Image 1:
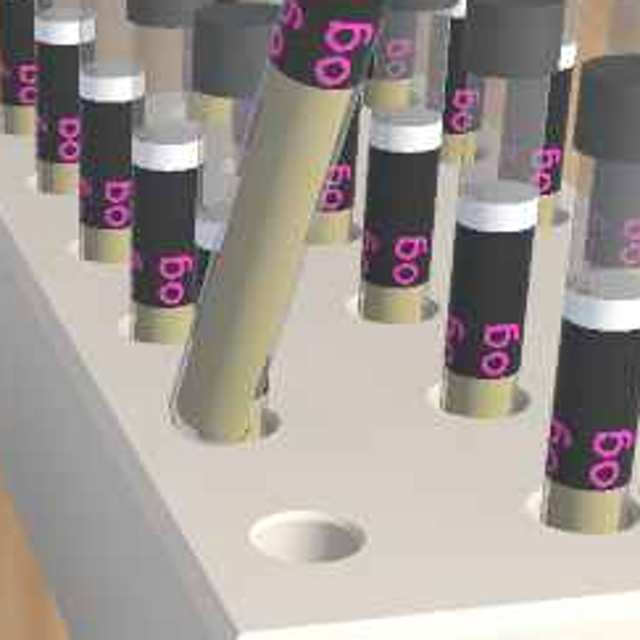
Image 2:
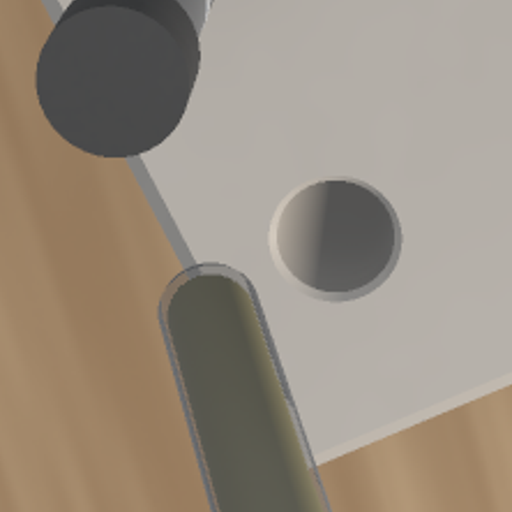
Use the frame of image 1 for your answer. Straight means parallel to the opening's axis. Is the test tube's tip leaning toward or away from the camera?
It's leaning away from the camera.

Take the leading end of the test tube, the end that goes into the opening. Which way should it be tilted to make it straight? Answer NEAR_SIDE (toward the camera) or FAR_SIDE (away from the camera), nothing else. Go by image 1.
NEAR_SIDE

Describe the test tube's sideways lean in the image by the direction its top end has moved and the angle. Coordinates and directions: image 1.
Right, 12°

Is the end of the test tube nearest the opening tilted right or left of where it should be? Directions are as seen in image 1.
left

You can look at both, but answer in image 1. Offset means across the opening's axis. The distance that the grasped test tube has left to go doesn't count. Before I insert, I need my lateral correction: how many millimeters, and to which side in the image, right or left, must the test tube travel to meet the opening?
9.9 mm, right

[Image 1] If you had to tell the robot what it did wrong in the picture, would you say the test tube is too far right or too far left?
I'd say it's too far left.

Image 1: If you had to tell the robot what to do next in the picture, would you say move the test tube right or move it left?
I'd say move it right.
